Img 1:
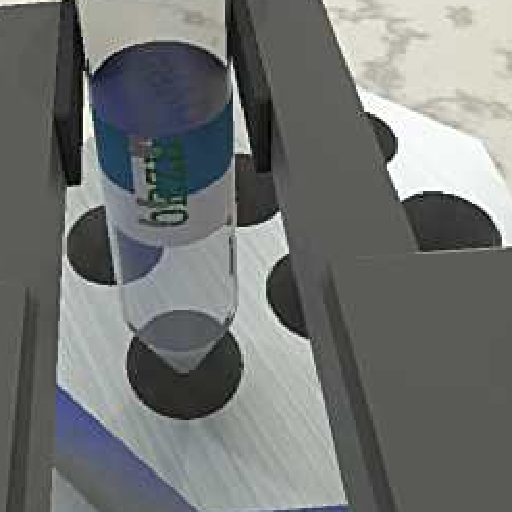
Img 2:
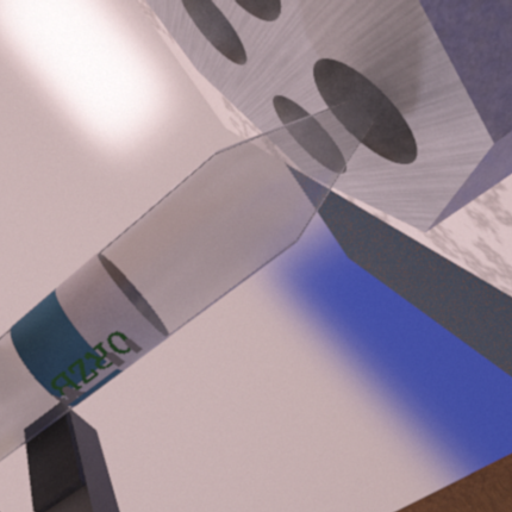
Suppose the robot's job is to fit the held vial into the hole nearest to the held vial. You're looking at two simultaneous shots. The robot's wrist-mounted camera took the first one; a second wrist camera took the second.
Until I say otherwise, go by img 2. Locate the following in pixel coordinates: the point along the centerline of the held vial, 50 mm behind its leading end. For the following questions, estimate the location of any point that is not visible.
(144, 285)

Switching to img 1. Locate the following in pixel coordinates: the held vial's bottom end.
(183, 359)

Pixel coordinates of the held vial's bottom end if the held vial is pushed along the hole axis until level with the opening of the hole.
(183, 360)

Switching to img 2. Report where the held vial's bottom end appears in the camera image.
(360, 112)

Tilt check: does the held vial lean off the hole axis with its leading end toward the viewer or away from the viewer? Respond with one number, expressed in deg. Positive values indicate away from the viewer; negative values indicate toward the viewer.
0

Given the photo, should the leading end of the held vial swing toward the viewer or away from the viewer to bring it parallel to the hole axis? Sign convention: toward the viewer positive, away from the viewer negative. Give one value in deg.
0

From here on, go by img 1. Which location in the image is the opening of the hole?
(184, 361)

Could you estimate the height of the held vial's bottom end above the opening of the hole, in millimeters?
0 mm

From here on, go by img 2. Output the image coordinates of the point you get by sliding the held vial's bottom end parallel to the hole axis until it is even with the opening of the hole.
(360, 112)

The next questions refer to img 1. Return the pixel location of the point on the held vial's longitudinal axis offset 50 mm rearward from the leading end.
(170, 203)

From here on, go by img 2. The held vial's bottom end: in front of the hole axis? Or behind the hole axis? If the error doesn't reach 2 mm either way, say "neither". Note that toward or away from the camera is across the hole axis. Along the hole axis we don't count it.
neither

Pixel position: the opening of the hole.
(362, 112)
